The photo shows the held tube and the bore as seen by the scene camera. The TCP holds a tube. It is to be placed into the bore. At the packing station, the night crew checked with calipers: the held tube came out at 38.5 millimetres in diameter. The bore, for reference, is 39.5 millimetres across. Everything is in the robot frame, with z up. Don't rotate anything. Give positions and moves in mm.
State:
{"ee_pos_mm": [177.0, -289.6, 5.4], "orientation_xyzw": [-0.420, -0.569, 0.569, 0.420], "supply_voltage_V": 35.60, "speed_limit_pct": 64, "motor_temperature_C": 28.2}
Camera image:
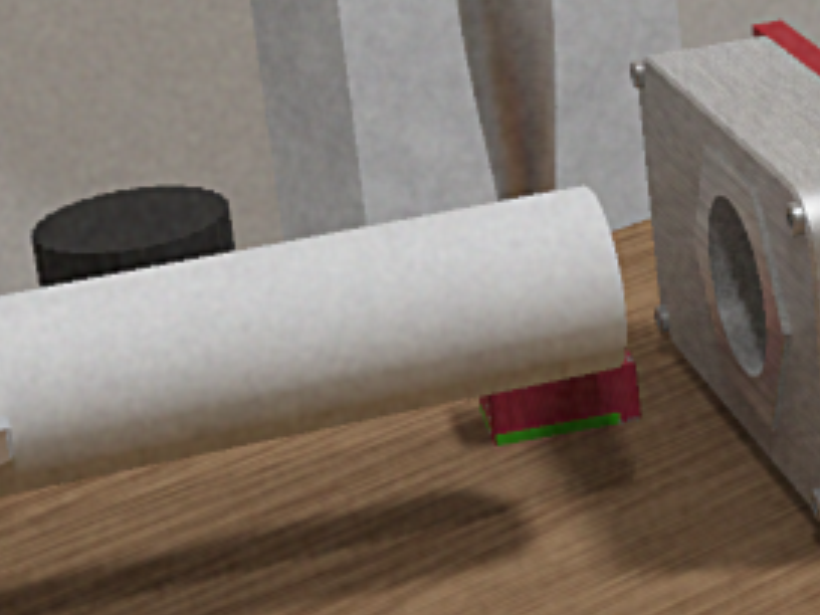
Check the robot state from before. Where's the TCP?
[177.0, -289.6, 5.4]
